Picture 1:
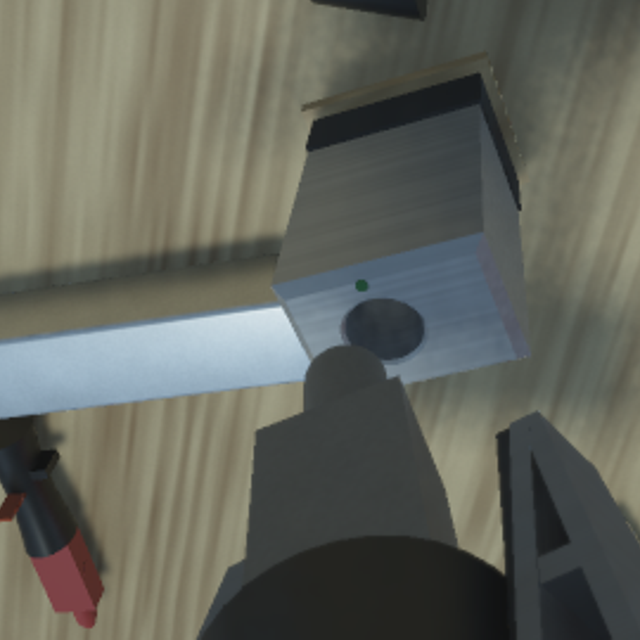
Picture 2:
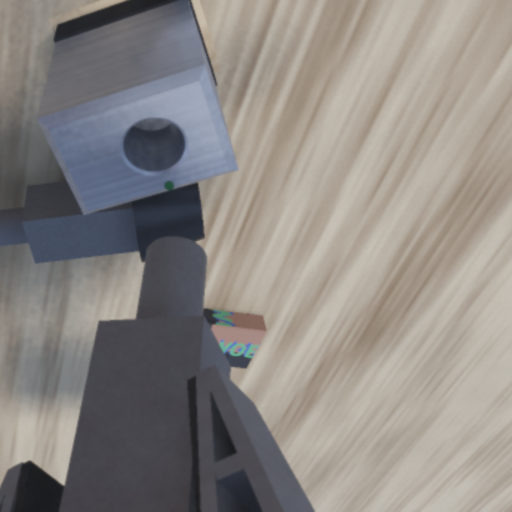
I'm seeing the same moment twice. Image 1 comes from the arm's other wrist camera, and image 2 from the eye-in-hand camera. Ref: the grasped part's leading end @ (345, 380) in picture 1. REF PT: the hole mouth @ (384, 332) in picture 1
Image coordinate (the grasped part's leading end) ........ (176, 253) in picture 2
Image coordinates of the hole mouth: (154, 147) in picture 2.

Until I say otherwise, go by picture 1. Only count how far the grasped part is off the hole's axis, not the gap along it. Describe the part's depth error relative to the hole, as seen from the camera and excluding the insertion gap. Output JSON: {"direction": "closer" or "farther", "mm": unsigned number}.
{"direction": "closer", "mm": 9.3}
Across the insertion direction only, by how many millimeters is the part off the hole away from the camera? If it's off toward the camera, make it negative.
-9.3 mm
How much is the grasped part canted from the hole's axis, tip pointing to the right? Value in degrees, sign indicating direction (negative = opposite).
-7
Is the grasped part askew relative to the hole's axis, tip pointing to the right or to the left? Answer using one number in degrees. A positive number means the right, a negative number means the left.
-7
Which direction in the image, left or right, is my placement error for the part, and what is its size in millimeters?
Left, 4.5 mm
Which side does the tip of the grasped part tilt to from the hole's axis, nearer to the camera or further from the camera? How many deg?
16 deg further
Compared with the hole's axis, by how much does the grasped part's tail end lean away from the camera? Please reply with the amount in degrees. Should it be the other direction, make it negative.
-16
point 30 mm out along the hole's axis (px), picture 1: (366, 499)
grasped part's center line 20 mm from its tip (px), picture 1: (353, 476)
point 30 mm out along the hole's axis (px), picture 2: (161, 249)
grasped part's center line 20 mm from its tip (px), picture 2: (163, 361)
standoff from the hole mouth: 20.0 mm
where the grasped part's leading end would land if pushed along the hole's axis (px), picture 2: (170, 188)
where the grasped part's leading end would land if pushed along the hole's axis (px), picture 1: (360, 280)
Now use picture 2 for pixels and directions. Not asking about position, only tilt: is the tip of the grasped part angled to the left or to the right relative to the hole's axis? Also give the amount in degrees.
10 deg right
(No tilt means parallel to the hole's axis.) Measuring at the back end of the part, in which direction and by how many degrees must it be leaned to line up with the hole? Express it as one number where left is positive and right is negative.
-10°
